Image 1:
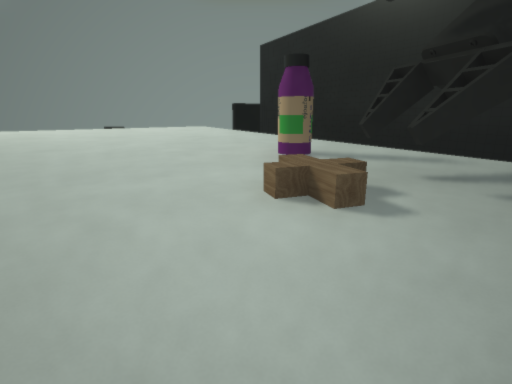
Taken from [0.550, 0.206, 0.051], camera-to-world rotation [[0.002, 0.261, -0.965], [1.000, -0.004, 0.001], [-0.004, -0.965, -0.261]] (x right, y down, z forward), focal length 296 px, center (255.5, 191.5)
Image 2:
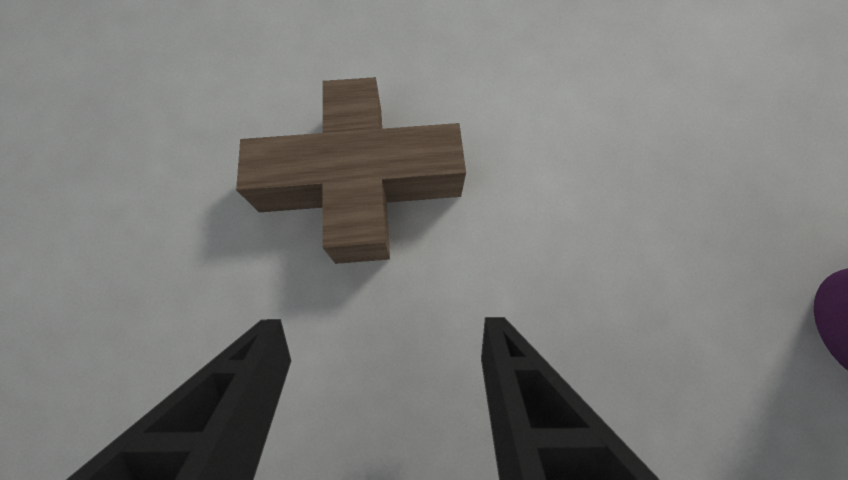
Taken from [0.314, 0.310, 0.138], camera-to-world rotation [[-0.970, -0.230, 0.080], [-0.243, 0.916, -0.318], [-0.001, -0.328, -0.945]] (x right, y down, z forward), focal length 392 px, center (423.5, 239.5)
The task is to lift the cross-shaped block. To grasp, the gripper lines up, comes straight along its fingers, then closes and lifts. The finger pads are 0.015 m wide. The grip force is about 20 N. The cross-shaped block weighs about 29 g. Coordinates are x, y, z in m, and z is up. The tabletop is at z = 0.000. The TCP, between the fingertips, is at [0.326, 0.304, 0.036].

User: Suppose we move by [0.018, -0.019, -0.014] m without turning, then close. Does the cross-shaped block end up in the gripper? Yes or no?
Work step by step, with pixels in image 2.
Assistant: Open fingertips: [269, 267] and [431, 266]
Their height above the table: 0.021 m
Way in: clear.
Between the pads: nothing. They close 0.007 m short of it.
Answer: No

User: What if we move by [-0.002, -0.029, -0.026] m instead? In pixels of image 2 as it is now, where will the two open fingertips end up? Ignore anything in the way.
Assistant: [348, 264] and [494, 262]

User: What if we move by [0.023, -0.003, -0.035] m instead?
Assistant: [258, 323] and [403, 322]
